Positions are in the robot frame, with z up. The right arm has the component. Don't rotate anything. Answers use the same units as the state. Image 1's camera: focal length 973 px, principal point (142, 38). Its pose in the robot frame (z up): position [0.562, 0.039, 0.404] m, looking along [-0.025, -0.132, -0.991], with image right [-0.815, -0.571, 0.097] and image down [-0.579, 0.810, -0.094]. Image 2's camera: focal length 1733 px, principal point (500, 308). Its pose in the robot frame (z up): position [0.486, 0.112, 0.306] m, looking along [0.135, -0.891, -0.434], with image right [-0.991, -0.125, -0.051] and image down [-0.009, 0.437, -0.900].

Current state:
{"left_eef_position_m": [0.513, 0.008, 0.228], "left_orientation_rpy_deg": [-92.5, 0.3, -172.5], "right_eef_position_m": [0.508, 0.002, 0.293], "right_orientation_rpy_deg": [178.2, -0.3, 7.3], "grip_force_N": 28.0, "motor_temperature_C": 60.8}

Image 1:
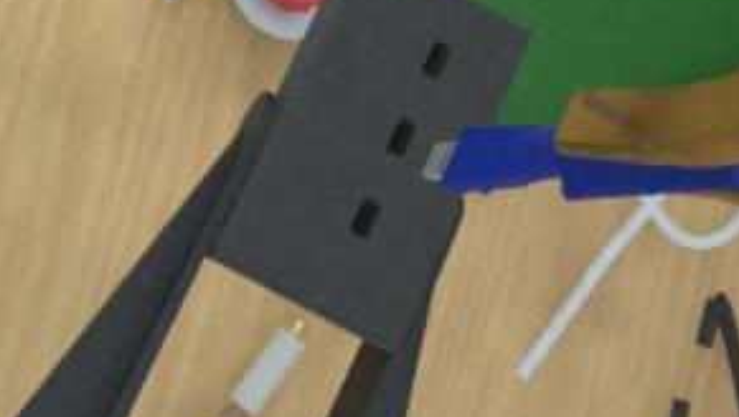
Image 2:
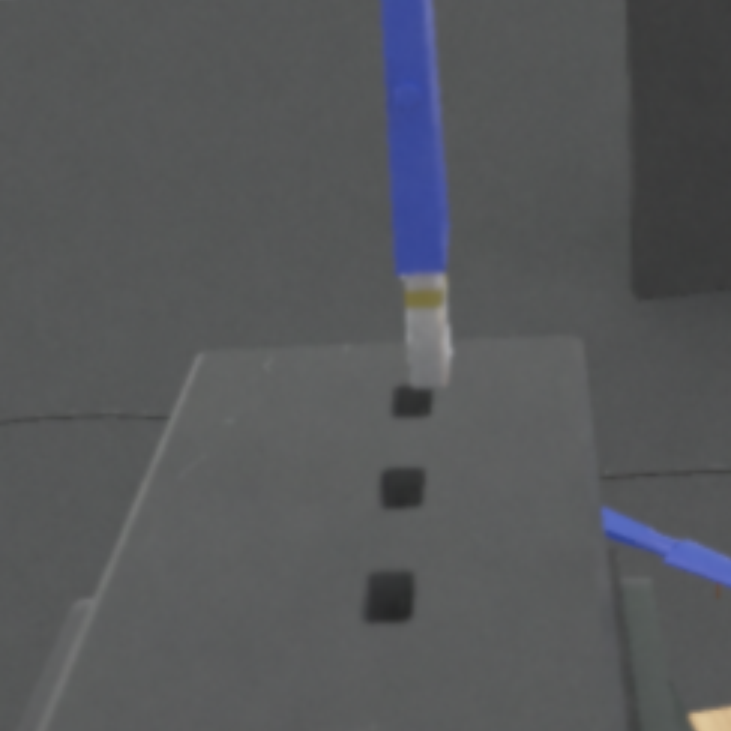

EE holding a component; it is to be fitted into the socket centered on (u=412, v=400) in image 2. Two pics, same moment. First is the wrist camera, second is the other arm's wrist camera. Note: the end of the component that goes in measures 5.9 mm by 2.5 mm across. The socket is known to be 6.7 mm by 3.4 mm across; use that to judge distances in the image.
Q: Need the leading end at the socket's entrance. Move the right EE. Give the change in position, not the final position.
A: [0.005, -0.018, -0.012]

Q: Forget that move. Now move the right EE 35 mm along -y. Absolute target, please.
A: [0.508, -0.033, 0.293]
